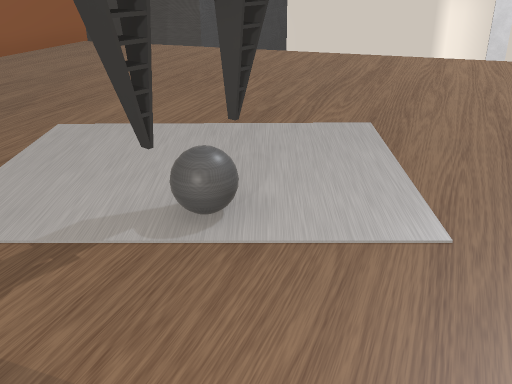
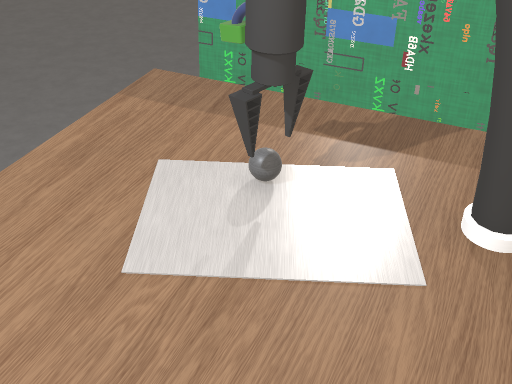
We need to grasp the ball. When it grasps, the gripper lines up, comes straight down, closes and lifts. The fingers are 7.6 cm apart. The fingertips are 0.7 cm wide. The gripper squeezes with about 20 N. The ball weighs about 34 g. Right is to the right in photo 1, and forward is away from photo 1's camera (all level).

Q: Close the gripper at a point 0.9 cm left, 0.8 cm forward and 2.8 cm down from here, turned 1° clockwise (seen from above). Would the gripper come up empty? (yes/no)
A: yes
